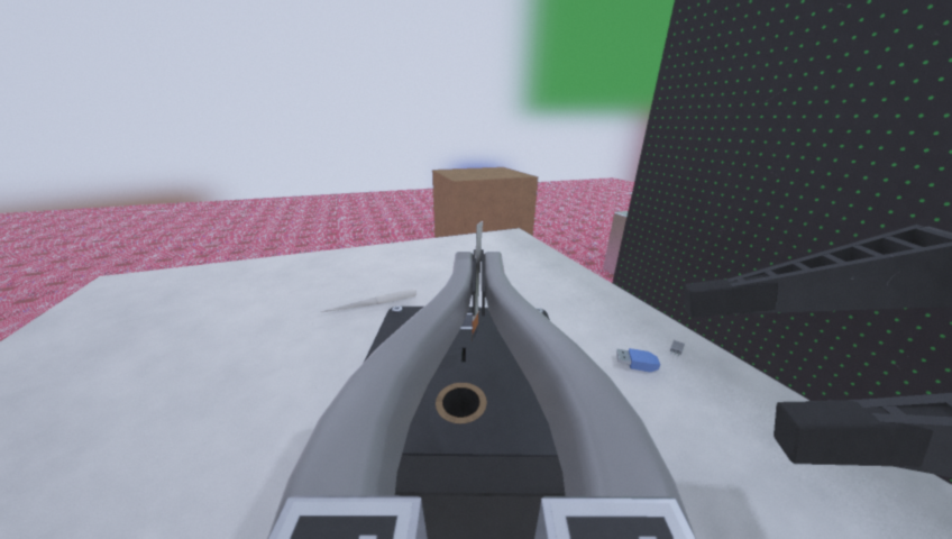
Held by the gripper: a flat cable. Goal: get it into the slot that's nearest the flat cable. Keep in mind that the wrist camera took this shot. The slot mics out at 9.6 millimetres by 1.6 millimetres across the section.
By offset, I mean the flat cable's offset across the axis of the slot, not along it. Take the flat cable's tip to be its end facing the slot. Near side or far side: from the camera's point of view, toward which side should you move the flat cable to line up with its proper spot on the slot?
Far side
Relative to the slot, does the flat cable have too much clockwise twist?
Yes.
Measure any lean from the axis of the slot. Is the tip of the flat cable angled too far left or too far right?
Too far left
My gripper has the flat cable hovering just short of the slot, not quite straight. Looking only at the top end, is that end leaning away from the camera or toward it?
Away from the camera.
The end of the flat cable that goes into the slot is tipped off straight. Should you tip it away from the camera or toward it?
away
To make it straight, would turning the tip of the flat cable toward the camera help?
No
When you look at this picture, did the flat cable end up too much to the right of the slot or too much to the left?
right
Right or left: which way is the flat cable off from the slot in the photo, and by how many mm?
Right, 4.7 mm
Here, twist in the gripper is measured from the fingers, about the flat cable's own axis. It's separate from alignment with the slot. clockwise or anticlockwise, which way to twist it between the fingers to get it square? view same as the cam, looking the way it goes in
anticlockwise
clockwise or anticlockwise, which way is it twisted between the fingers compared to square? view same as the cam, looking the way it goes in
clockwise
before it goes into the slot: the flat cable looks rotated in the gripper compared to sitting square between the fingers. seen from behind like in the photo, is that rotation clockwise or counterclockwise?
clockwise
